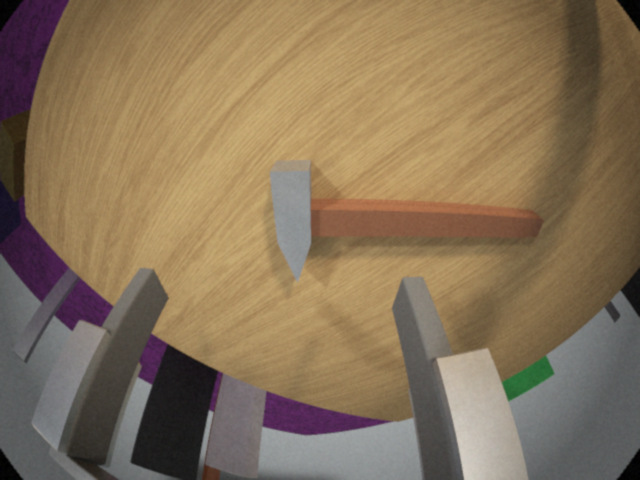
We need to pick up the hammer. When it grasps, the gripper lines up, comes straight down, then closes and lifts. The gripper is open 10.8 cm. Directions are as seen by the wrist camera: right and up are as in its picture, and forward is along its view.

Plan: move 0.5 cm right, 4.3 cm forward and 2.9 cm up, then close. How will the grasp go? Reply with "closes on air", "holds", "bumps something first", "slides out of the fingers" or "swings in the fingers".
closes on air

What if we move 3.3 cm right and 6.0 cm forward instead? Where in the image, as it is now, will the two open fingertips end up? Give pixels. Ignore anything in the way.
(257, 269) and (412, 271)

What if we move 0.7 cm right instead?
(174, 283) and (410, 290)

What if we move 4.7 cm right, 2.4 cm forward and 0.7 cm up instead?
(264, 266) and (457, 266)

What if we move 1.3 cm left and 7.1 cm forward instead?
(204, 266) and (346, 270)

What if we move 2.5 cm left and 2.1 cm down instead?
(134, 316) and (337, 339)

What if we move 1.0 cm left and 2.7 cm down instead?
(155, 332) and (370, 350)

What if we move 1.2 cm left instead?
(146, 280) and (369, 292)
